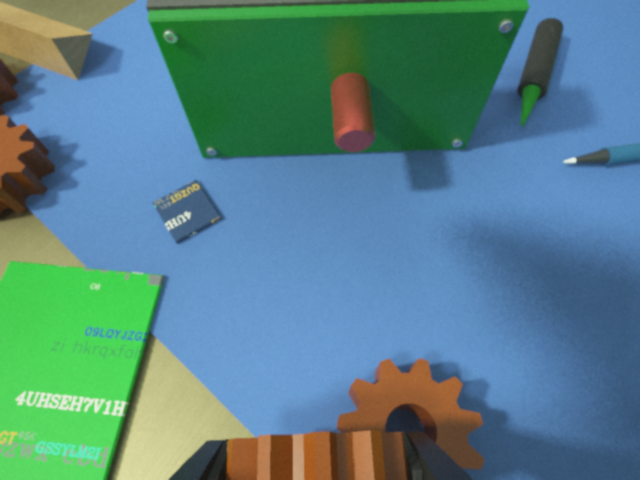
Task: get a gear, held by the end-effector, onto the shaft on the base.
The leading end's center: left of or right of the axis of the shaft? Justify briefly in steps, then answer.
Leading end at (315, 437), shaft at (355, 141)
Gap along the axis ≈ 88.9 mm
Pushed straight on, it lands at (306, 146)
Its miss has a component of 48.5 px left
Scale that way ≈ 3.01 px/mm
Offset = 48.5 / 3.01 = 16.1 mm
Answer: left
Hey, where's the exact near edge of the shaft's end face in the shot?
(355, 130)
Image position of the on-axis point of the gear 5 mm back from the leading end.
(316, 461)
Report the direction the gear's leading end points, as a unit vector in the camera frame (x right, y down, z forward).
[-0.04, -0.89, 0.46]
